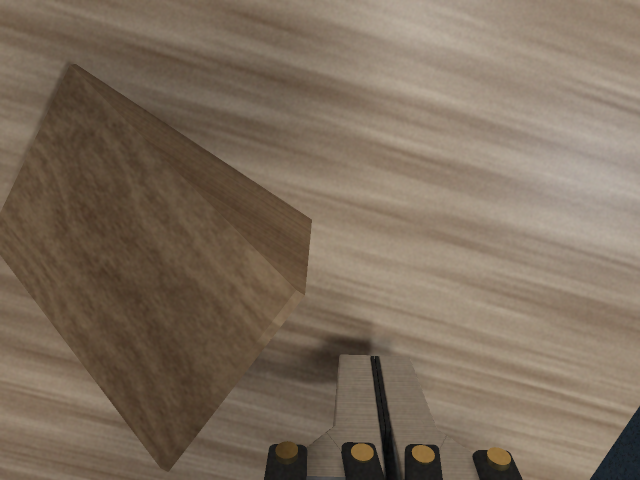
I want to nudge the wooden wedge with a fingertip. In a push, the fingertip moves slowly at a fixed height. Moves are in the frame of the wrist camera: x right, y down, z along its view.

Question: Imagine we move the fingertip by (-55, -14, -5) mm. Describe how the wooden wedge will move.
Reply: It slides, and turns clockwise by about 35° (seen from above).

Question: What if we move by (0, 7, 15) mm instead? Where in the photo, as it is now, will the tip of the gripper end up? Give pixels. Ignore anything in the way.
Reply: (366, 396)

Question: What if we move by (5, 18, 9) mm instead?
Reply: (385, 441)

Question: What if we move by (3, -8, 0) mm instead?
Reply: (383, 363)

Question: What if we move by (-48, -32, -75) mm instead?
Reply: (59, 324)
